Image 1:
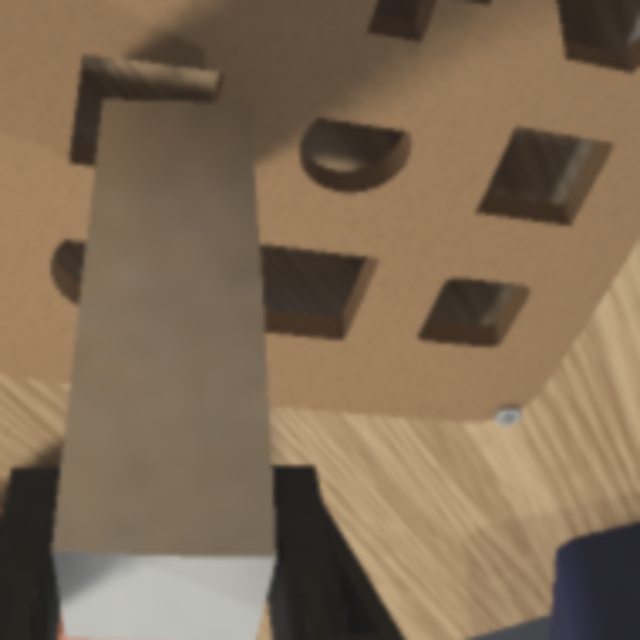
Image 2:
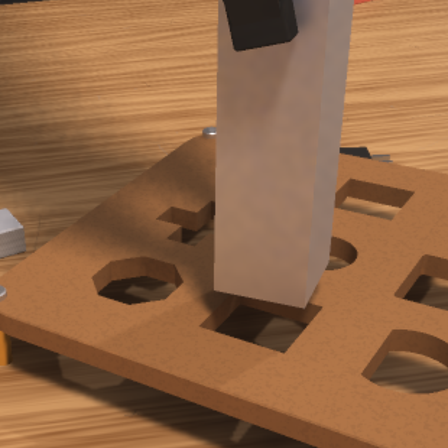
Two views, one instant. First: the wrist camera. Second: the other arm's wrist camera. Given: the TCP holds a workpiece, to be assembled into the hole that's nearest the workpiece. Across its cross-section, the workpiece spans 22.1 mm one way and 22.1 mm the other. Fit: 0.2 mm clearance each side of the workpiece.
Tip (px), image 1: (175, 158)
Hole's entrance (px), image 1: (143, 120)
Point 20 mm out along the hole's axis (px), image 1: (139, 201)
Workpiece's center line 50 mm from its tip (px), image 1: (167, 420)
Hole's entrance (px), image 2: (261, 316)
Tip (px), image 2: (272, 276)
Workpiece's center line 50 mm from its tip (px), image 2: (283, 77)
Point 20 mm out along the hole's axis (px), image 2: (265, 245)
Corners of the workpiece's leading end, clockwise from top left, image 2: (243, 246), (328, 262), (304, 308), (213, 290)
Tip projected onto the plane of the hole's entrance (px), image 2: (270, 306)
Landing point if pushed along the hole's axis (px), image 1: (175, 124)
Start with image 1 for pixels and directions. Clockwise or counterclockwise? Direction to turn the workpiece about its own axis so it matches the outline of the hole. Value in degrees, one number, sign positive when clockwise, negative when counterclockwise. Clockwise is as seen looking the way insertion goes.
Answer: 8
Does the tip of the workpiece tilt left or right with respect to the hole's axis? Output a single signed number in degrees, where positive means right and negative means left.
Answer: 1
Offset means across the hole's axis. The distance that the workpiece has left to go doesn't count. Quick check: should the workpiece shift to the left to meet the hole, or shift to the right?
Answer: It should shift to the left.
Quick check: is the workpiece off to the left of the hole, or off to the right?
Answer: It's off to the right.
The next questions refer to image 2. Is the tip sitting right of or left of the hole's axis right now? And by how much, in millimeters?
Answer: Right, 2.1 mm
